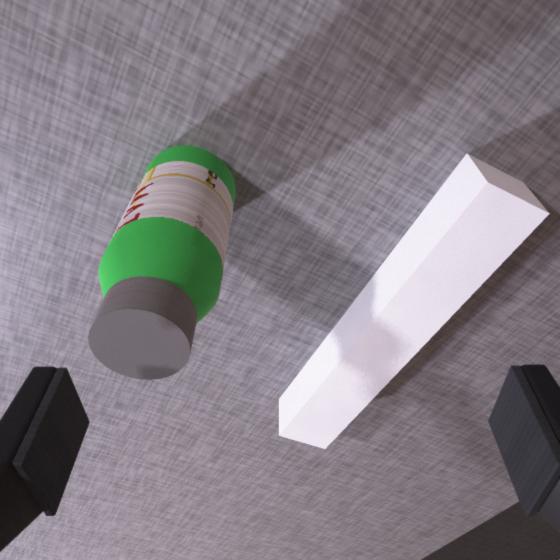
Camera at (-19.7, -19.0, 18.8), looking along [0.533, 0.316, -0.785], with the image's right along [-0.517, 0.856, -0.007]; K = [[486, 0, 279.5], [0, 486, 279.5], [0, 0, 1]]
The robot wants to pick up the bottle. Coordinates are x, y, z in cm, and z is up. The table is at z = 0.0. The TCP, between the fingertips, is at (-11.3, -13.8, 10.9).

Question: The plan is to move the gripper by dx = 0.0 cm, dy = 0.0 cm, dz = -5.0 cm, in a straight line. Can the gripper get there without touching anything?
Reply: No
